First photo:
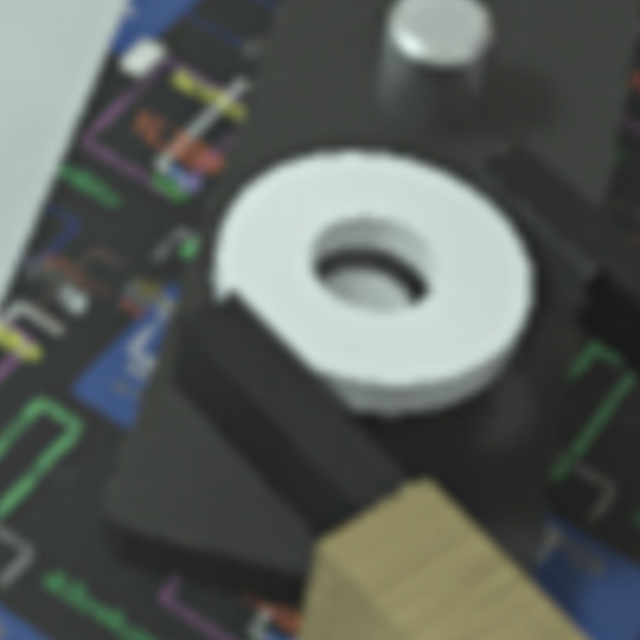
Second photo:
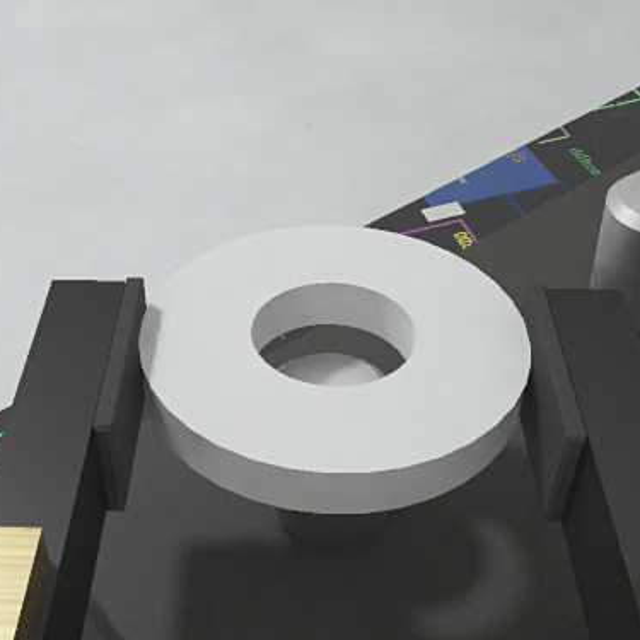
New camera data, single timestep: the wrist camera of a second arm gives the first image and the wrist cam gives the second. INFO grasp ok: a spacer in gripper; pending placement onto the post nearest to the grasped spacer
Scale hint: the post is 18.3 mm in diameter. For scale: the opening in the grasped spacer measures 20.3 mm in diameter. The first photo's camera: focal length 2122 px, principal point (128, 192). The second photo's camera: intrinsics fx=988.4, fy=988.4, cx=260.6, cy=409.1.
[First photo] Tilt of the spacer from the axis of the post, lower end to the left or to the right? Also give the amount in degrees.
1° left
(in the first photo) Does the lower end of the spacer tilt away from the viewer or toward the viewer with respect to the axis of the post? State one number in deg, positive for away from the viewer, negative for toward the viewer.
-5
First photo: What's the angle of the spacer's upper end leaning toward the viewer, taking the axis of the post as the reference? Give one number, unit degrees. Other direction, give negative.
-5
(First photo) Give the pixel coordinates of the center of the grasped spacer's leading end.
(367, 293)
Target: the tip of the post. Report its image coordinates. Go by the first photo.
(361, 308)
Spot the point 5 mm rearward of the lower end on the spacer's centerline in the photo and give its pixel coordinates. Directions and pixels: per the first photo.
(372, 271)
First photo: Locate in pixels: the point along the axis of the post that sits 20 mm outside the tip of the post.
(376, 227)
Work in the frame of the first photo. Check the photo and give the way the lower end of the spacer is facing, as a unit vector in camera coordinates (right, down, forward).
[-0.07, 0.70, 0.71]
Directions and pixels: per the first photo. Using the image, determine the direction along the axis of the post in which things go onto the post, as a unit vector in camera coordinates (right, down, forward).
[-0.03, 0.65, 0.76]
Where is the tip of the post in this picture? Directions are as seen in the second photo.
(325, 391)
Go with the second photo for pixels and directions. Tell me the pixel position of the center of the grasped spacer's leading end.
(330, 373)
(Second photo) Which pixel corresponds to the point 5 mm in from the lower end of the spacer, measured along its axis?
(332, 343)
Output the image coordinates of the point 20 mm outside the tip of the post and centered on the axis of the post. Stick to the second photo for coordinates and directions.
(318, 268)
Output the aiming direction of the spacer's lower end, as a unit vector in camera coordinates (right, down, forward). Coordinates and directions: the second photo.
[0.01, 0.73, 0.68]
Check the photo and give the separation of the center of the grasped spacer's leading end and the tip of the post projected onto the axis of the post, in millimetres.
3.3
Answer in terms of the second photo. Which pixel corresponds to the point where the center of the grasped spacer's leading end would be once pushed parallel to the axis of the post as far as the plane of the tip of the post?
(331, 391)
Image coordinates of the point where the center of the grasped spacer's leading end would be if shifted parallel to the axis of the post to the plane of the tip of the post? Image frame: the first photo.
(365, 305)
